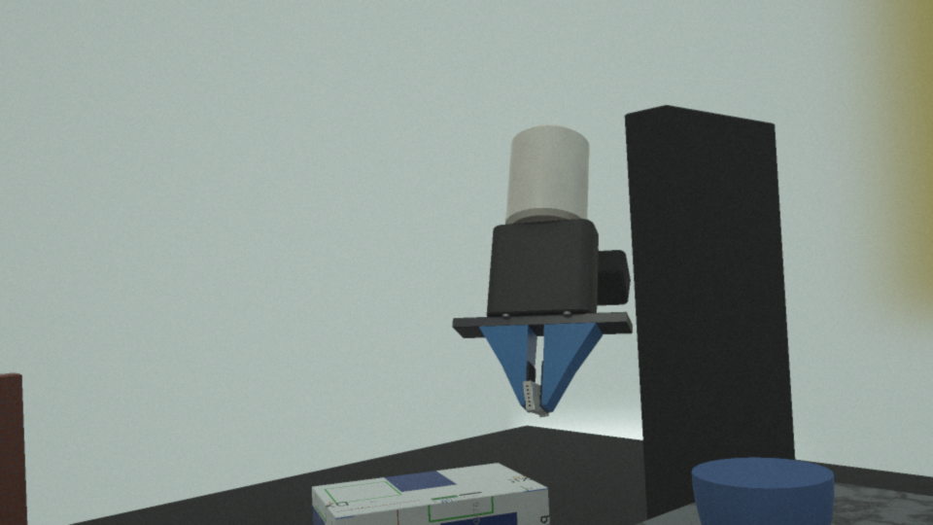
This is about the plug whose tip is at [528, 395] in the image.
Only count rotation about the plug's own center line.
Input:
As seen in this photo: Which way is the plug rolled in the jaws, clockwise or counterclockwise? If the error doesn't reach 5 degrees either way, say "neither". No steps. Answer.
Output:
Counterclockwise
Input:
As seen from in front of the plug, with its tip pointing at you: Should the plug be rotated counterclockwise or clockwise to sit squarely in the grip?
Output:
Clockwise
